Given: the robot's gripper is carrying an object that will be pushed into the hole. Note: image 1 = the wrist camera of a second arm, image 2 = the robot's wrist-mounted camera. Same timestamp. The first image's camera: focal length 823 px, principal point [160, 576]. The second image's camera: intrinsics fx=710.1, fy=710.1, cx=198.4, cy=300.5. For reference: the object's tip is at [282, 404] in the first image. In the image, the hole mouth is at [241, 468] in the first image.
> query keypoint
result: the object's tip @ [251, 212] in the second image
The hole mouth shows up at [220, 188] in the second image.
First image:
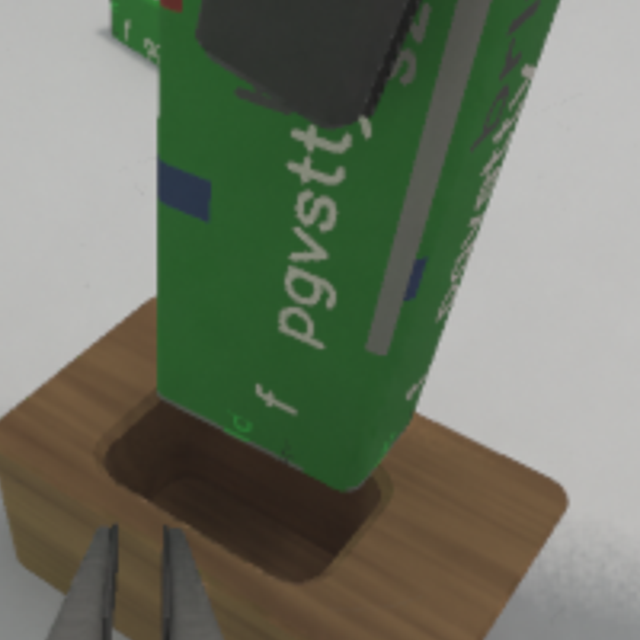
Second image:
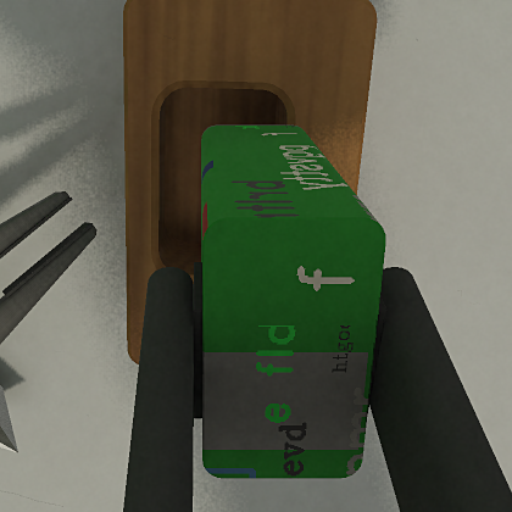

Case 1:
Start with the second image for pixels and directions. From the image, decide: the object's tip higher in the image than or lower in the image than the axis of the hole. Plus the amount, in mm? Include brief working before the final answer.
Leading end at [251, 212], hole at [220, 188]
Gap along the axis ≈ 13.5 mm
Pushed straight in, it lands at [248, 199]
Its miss has a component of 10.7 px toward the bottom of the picture
Scale that way ≈ 3.55 px/mm
Offset = 10.7 / 3.55 = 3.0 mm
=> Lower, 3.0 mm

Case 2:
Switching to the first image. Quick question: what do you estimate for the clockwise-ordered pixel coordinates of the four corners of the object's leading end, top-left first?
[148, 393], [223, 324], [417, 414], [351, 498]

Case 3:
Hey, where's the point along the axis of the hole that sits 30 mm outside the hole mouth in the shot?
[255, 352]

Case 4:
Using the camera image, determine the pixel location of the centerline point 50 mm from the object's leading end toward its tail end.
[327, 145]

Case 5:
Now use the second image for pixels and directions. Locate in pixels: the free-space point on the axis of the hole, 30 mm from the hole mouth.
[223, 219]

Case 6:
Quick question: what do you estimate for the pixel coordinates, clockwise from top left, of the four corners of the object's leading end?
[201, 124], [307, 124], [297, 293], [201, 293]

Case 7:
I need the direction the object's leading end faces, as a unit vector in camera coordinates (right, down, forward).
[0.00, -0.39, 0.92]

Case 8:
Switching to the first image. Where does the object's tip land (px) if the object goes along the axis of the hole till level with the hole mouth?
[274, 452]
